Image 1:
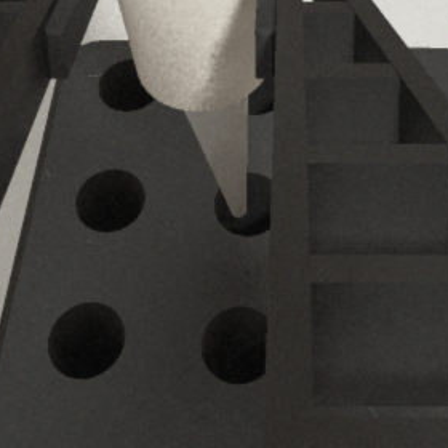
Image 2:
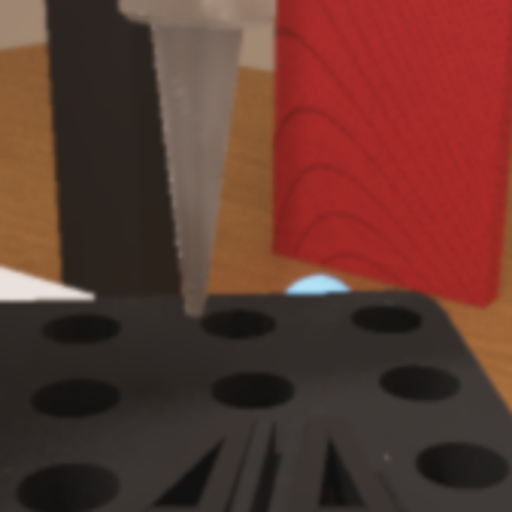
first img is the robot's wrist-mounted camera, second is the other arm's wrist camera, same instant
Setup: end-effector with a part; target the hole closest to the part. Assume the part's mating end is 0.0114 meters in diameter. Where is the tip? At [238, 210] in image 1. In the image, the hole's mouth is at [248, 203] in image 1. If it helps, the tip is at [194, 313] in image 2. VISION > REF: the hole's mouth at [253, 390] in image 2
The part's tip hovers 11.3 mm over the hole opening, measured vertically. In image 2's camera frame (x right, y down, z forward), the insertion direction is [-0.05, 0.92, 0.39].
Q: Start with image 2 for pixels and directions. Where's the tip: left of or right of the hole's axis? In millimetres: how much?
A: 7.8 mm left
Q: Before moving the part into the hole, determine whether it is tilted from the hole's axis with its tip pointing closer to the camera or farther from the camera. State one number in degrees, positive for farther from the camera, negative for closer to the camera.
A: -5
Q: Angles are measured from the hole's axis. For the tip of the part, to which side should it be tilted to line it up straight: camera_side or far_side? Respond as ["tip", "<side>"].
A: ["tip", "far_side"]
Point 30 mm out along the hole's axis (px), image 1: [243, 99]
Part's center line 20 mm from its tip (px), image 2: [196, 164]
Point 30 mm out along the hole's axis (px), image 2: [254, 178]
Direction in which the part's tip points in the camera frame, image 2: [-0.06, 0.95, 0.30]
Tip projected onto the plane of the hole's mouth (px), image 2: [195, 390]
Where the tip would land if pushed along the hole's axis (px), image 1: [241, 246]
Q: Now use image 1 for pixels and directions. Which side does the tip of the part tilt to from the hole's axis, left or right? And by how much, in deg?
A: 5° right
